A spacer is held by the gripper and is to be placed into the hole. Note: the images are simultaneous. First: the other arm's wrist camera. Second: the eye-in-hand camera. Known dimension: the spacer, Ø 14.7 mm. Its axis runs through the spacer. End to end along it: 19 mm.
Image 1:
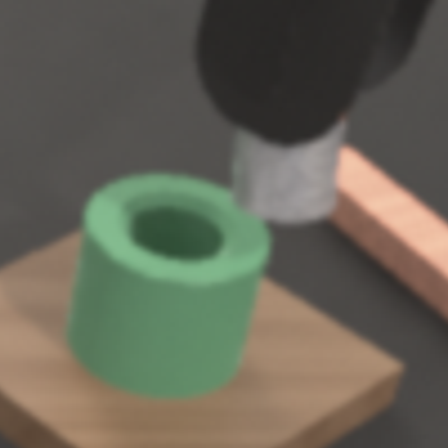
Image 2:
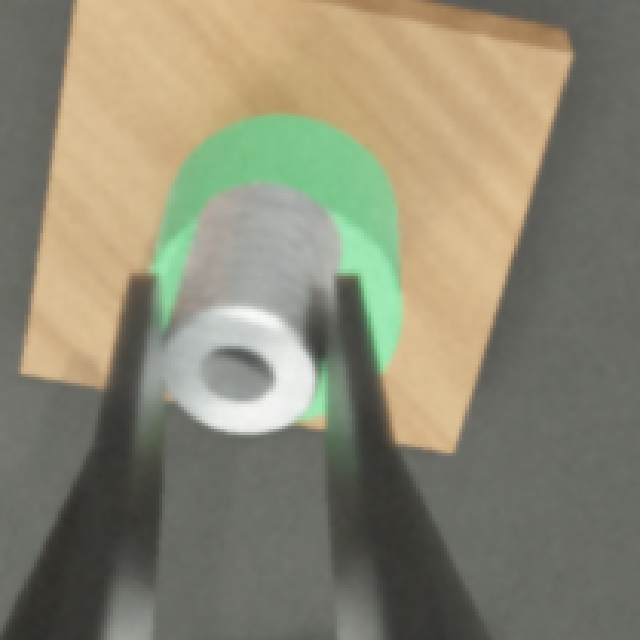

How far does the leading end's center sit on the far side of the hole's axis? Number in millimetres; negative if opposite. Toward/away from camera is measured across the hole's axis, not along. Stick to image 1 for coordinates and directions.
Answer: -5.8

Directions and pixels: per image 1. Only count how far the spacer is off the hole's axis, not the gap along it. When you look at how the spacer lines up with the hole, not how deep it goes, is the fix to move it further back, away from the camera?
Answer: Yes

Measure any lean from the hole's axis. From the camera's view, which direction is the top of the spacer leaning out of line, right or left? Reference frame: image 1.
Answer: Left

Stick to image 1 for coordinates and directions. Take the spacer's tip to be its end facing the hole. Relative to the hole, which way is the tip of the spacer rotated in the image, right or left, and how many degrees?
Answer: Right, 7 degrees

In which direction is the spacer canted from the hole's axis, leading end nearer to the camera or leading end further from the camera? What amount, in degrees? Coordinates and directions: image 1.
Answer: 9° nearer

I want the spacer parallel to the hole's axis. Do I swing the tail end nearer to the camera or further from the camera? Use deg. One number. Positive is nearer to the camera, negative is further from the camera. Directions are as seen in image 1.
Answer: +9

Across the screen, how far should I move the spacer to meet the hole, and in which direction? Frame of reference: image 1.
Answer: 14.1 mm to the left

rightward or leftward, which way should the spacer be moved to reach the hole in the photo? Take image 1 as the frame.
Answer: leftward
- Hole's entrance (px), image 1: [177, 225]
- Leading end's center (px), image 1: [282, 200]
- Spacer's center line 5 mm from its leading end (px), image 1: [286, 168]
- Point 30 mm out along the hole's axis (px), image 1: [213, 53]
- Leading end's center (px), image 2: [268, 243]
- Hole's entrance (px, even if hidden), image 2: [273, 316]
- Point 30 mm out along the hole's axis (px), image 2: [259, 478]
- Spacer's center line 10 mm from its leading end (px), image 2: [253, 308]
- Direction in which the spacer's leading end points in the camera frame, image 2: [0.12, -0.61, 0.78]
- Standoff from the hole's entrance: 12.0 mm
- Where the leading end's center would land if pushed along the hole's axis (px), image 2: [273, 190]
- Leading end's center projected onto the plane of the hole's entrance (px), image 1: [266, 266]
